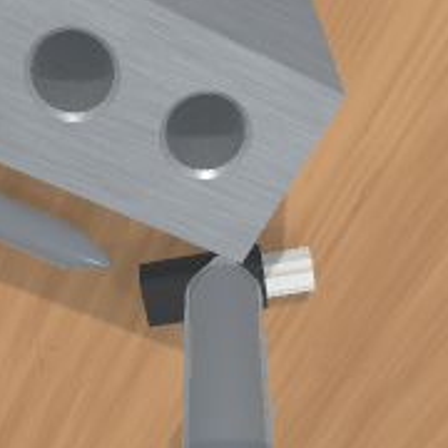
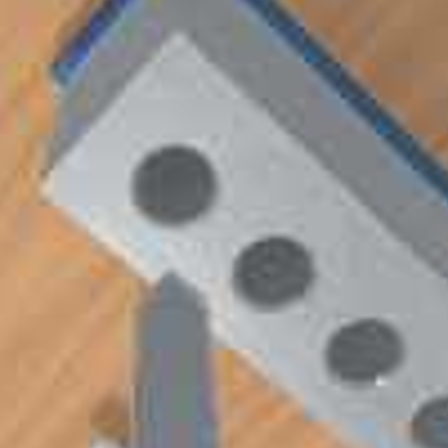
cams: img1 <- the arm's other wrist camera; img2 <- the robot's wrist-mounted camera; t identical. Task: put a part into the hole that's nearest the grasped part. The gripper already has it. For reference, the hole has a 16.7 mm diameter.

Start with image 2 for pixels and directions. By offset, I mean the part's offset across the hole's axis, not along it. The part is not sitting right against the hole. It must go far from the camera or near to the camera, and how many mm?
Far from the camera, by 2.4 mm.
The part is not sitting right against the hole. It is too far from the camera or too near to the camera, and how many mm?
Too near to the camera, by 2.4 mm.
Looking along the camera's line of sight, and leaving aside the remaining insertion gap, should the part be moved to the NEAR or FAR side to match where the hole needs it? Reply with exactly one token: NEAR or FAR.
FAR
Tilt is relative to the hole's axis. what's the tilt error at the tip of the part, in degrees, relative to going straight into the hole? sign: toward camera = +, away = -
+3°
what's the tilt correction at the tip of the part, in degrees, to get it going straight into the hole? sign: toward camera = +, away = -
-3°
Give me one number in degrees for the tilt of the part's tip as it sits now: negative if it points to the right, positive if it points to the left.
+2°
